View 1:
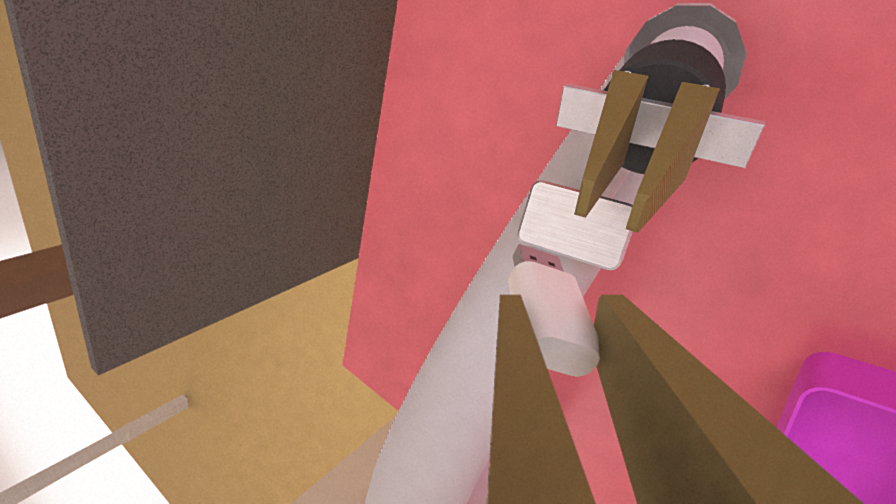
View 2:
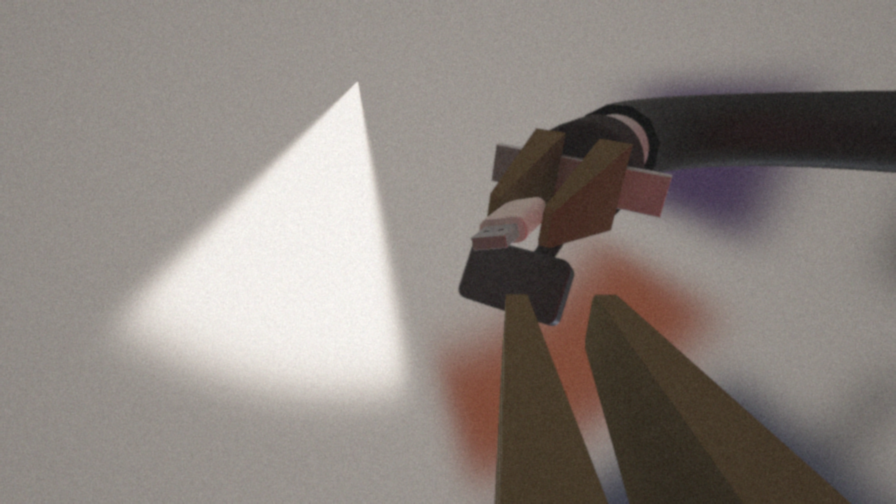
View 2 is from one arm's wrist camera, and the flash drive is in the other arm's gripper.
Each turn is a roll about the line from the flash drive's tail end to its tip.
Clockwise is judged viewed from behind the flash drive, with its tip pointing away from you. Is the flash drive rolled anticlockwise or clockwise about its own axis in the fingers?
clockwise

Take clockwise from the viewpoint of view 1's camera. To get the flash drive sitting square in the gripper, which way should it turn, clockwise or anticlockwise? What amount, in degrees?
anticlockwise, 20°

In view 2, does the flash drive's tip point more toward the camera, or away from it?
toward

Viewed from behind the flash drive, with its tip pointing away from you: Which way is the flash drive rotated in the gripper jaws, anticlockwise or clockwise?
clockwise
